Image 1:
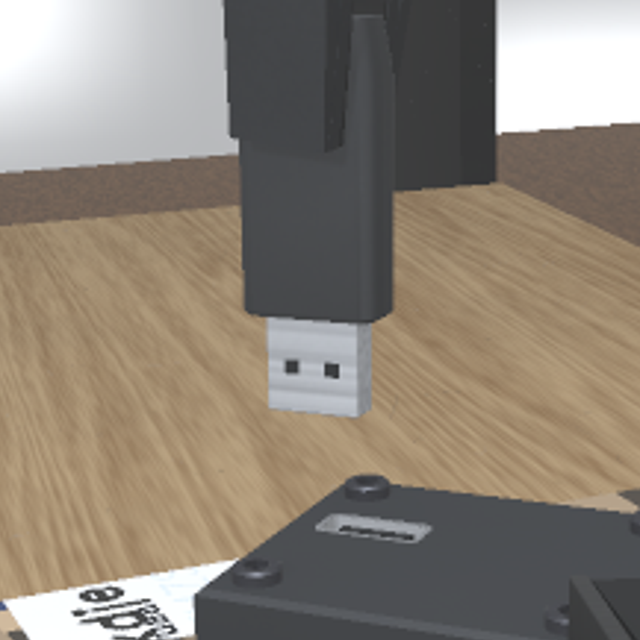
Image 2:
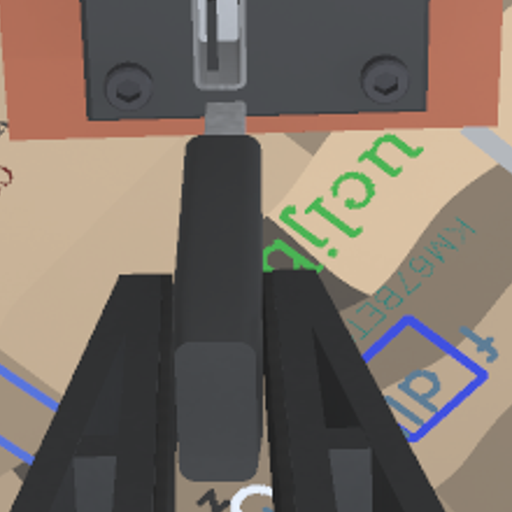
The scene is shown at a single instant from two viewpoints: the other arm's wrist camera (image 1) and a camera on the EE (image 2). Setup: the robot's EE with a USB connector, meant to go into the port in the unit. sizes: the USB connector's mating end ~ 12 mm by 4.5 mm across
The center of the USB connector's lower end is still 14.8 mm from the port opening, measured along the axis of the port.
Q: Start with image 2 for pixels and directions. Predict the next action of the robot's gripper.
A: Tilt the USB connector's back end 2 deg right, pivoting on its leading end. Move the USB connector 7 mm to the near side. Then push it straight in.
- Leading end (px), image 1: (320, 409)
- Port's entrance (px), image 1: (373, 528)
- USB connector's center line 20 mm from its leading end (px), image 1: (317, 248)
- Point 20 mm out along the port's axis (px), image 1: (369, 372)
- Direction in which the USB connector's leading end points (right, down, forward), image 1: [0.02, 0.96, 0.29]
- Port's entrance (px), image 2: (219, 38)
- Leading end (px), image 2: (226, 146)
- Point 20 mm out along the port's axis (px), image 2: (222, 119)
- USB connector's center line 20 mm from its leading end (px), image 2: (223, 243)
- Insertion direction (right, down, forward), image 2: [-0.01, -0.38, 0.93]
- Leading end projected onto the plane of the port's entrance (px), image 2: (224, 86)
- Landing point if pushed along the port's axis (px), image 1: (324, 522)
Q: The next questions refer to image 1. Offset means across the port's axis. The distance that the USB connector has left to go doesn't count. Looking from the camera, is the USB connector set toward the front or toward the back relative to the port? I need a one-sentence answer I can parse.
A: It is set toward the back.
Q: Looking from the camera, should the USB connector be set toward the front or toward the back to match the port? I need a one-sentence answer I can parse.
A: It should be set toward the front.
